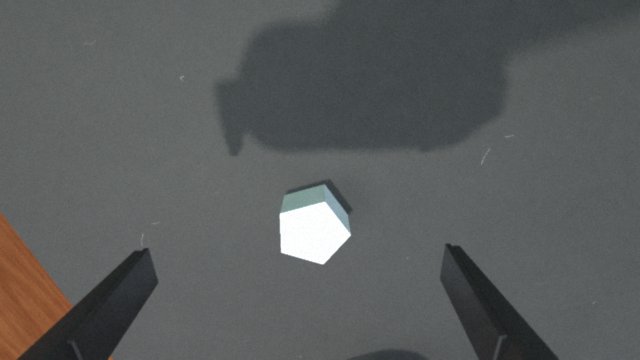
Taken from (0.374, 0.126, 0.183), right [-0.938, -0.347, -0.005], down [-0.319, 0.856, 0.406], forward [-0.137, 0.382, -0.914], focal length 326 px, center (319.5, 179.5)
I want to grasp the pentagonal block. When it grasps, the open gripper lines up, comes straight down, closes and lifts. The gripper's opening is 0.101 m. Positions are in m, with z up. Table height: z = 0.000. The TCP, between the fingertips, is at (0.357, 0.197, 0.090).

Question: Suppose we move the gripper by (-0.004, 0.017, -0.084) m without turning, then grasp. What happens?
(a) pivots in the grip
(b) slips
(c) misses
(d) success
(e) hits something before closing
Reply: d

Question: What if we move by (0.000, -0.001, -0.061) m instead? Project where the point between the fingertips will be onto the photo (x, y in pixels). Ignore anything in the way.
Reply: (306, 185)

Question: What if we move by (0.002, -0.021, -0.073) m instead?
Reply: (315, 143)
